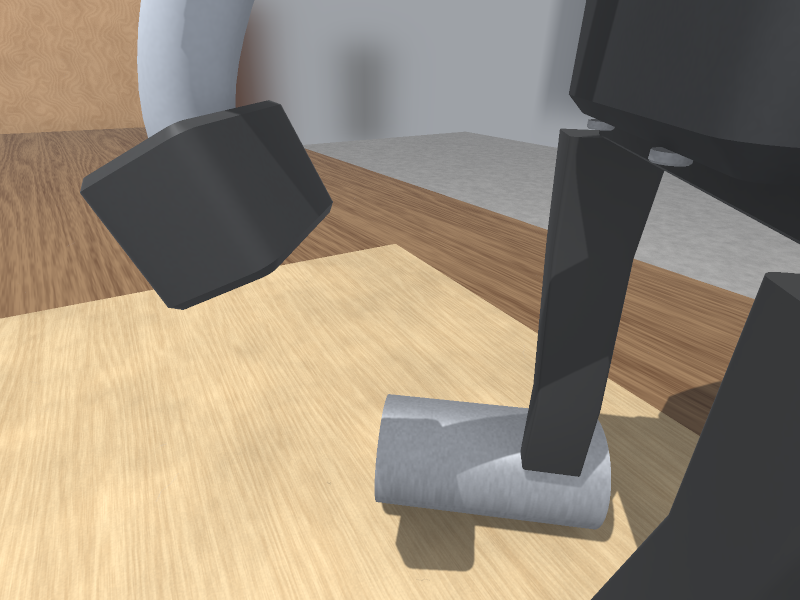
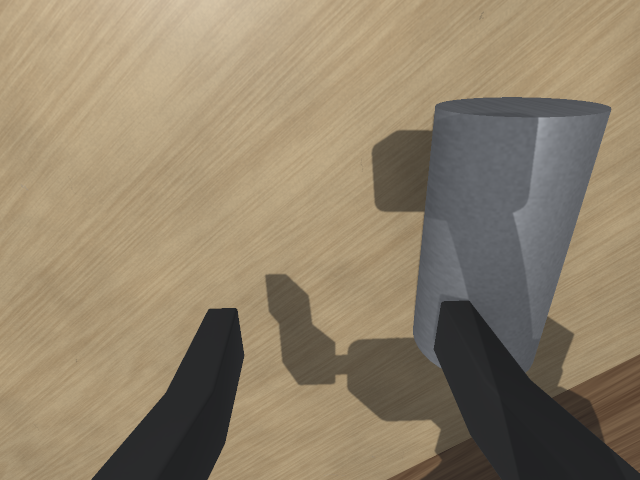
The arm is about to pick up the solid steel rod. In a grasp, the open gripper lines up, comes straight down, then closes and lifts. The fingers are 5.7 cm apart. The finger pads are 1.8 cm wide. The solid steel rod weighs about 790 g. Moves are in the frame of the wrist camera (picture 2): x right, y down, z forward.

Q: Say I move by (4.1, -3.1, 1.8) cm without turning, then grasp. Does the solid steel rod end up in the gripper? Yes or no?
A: Yes

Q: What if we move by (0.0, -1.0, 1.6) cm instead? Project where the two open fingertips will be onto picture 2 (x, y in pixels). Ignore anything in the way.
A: (251, 290) and (421, 285)

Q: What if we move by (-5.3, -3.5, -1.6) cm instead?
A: (10, 208) and (243, 202)

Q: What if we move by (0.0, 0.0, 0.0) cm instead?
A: (241, 333) and (437, 326)
